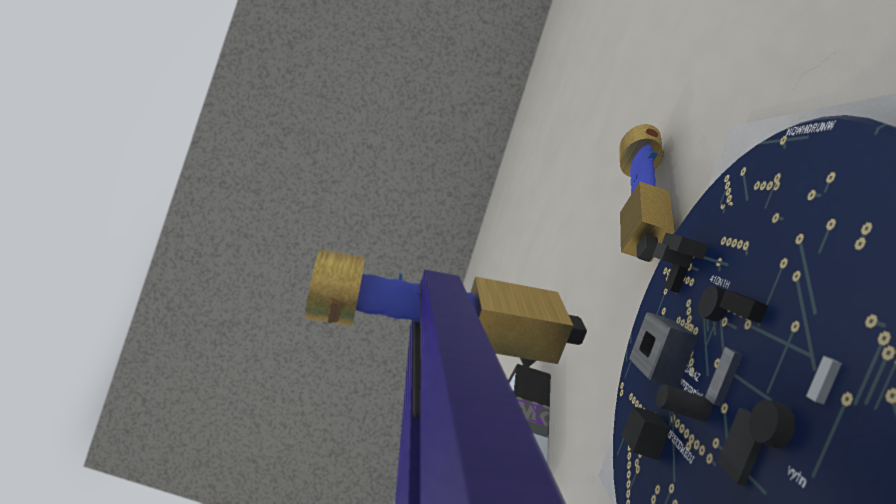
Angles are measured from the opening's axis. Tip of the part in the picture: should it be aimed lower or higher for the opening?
lower

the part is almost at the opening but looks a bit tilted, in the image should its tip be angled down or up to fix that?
its tip should be angled down.

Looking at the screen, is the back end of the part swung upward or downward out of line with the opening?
downward

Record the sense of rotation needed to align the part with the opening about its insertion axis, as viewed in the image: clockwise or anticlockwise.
anticlockwise

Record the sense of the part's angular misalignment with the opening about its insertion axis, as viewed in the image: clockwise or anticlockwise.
clockwise

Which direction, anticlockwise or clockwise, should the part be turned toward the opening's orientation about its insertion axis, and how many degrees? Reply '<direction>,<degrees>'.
anticlockwise,17

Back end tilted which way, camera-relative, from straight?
Toward the camera.

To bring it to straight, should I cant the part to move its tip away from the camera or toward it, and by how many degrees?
Tip toward the camera, 7°

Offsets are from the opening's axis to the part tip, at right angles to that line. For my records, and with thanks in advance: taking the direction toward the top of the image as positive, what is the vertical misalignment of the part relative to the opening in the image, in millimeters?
-1.7 mm

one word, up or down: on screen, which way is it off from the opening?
down

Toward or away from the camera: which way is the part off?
Away from the camera

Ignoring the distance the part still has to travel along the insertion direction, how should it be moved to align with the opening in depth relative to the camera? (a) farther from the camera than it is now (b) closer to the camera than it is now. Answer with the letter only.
b
